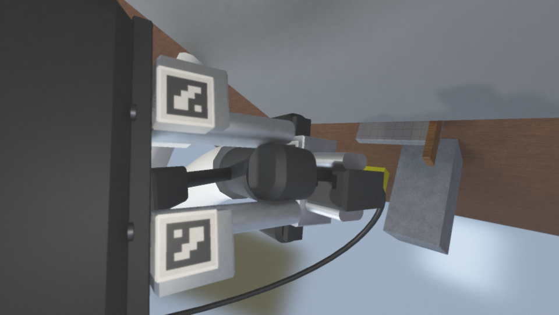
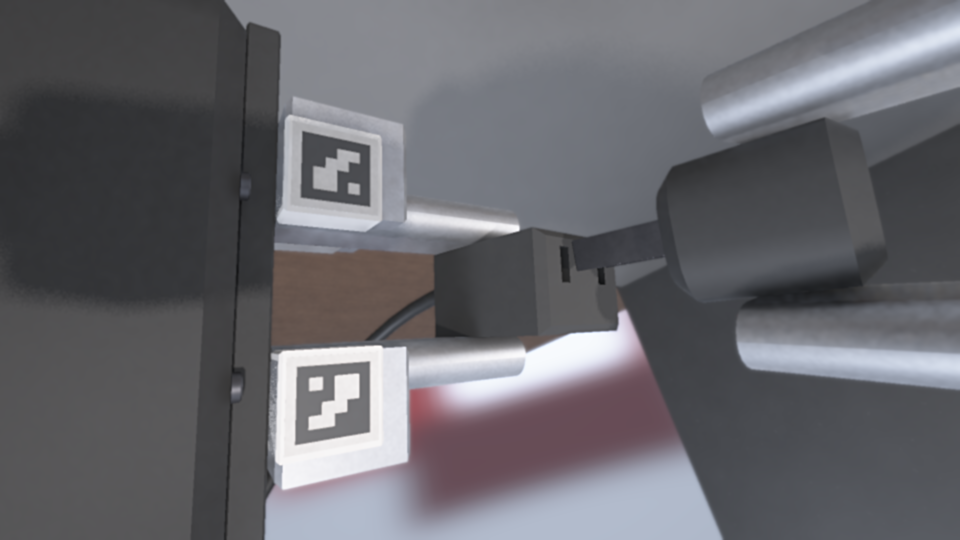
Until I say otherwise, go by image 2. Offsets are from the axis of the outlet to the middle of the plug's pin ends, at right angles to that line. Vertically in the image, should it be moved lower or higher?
Lower
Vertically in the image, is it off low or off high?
High
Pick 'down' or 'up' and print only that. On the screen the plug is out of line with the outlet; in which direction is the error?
up
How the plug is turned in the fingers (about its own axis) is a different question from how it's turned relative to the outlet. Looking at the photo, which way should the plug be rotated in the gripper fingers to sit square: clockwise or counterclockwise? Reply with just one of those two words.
counterclockwise
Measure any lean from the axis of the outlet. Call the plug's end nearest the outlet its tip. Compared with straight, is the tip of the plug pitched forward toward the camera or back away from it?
The tip is pitched forward toward the camera.
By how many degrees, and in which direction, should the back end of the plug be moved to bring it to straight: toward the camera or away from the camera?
7°, toward the camera
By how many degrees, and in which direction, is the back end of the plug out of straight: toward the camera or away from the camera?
7°, away from the camera
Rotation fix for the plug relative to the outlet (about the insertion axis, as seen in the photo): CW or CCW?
CW
